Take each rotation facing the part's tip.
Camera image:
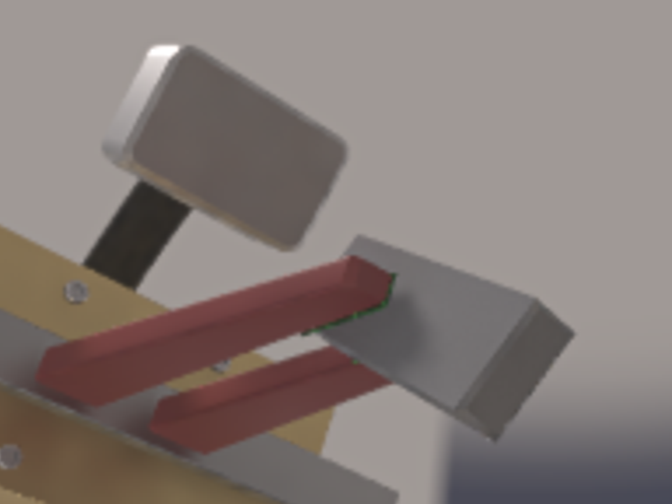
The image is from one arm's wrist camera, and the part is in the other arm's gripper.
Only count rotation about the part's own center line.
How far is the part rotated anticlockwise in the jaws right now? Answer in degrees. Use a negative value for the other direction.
-10
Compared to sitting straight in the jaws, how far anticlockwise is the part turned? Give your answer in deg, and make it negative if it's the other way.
-10
